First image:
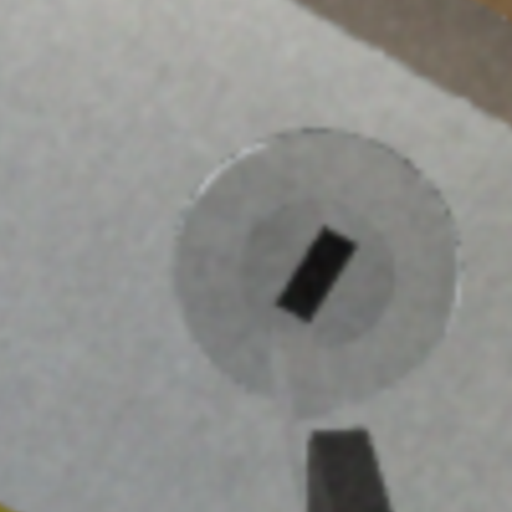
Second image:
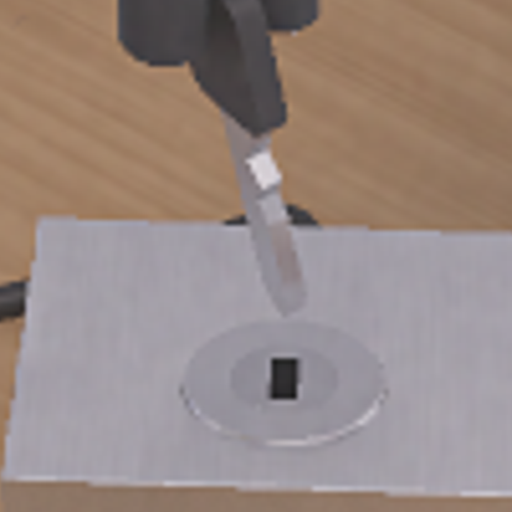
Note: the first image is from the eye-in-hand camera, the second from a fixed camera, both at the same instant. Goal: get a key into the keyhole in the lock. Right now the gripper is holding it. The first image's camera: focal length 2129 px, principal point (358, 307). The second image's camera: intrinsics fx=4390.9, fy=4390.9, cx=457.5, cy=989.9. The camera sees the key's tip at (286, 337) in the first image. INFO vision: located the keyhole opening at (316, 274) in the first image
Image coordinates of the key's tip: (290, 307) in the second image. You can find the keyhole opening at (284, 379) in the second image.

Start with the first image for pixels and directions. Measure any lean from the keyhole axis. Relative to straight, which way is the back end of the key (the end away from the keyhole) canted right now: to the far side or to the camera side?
Far side
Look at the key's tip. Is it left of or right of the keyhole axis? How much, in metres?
left, 0.0021 m
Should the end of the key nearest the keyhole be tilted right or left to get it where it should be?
right
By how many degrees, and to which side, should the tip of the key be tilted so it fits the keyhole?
9° to the right
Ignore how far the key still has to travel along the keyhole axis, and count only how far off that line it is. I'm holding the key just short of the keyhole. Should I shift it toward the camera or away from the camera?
I should shift it toward the camera.
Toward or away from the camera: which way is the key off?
Away from the camera
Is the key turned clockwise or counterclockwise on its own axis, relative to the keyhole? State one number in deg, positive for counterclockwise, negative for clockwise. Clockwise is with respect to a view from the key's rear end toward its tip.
31
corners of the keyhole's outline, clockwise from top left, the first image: (323, 224), (359, 244), (309, 323), (274, 304)
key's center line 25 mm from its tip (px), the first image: (327, 498)
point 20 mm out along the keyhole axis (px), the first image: (310, 356)
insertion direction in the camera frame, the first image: [0.00, -0.33, 0.94]
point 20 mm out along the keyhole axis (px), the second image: (284, 246)
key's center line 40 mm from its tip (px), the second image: (222, 26)
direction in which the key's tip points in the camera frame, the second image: [0.17, 0.72, 0.67]
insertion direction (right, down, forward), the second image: [-0.03, 0.70, 0.71]
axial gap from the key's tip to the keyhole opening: 0.0083 m
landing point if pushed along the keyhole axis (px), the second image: (290, 361)
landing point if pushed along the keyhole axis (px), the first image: (290, 304)
